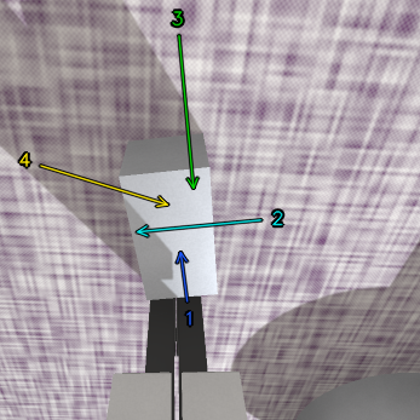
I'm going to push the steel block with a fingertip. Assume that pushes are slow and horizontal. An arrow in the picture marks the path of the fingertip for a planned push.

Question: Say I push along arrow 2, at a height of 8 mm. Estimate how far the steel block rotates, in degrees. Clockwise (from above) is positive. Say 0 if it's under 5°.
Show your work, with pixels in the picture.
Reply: The push goes from (261, 220) to (137, 231).
In the picture, it goes mostly left.
The center of mass is at (173, 219). Projected to the push's height, it's at (173, 210).
The push's line passes below the center of mass.
Pushing left, below the center of mass, turns it clockwise.
Answer: 60
